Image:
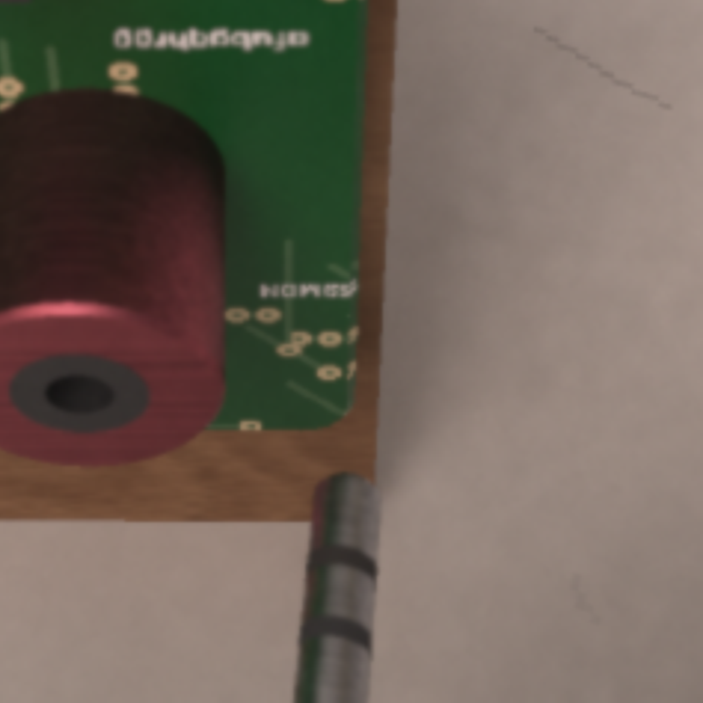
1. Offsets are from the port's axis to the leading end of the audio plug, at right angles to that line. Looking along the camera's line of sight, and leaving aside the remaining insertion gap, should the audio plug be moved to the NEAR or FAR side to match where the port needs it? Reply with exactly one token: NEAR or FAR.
FAR
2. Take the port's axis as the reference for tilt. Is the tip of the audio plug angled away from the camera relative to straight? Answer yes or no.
yes
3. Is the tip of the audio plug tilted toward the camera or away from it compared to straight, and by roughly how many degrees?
Away from the camera, 3°
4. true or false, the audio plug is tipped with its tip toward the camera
false
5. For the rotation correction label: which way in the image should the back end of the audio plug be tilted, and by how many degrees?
Right, 7°
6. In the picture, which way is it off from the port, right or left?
right
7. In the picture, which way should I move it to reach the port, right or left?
left
